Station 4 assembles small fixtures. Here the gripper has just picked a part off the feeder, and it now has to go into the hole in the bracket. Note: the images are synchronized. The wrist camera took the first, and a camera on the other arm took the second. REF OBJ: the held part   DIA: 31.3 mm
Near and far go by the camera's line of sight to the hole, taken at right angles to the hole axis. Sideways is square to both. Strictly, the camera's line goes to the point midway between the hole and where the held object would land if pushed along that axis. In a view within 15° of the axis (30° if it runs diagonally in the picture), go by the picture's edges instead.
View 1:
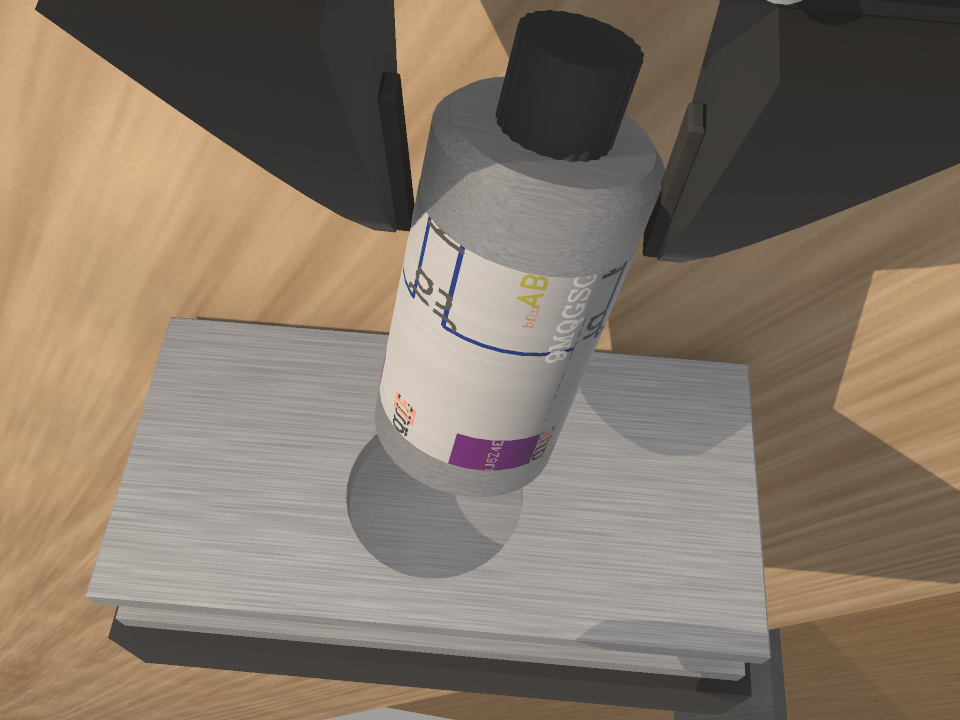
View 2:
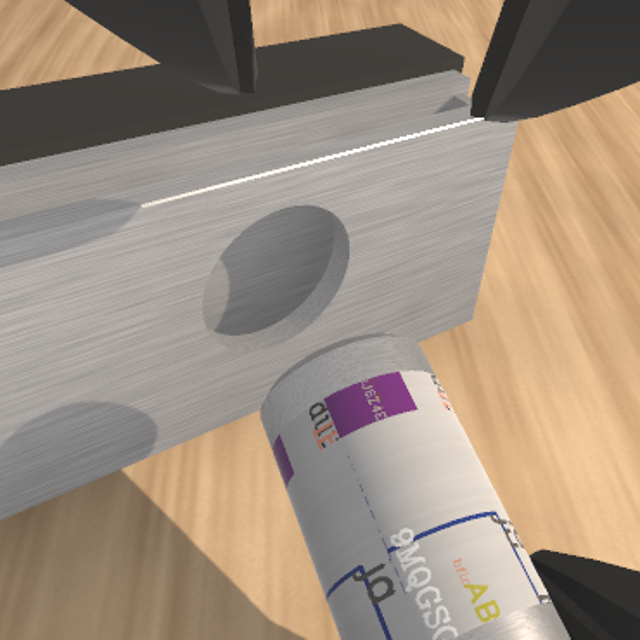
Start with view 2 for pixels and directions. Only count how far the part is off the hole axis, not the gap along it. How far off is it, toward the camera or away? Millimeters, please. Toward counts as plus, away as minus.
+3 mm
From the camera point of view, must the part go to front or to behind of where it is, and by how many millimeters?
To behind, 3 mm
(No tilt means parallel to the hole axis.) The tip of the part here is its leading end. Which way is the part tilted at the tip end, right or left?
Right
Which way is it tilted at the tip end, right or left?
right
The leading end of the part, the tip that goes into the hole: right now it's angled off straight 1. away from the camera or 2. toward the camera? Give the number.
2
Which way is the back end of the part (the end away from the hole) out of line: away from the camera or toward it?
Away from the camera
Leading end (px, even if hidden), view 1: (462, 431)
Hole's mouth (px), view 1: (435, 491)
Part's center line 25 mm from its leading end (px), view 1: (494, 325)
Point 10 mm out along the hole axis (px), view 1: (433, 472)
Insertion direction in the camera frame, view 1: [-0.02, 0.50, 0.87]
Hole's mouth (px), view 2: (279, 281)
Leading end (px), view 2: (338, 376)
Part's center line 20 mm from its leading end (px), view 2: (383, 479)
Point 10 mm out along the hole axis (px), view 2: (306, 308)
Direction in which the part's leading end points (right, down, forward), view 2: [-0.36, -0.75, 0.55]
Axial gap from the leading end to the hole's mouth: 29 mm
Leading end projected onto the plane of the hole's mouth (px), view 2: (256, 288)
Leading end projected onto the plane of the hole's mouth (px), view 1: (462, 494)
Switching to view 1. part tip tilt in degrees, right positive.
-12
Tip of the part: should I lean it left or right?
Right.
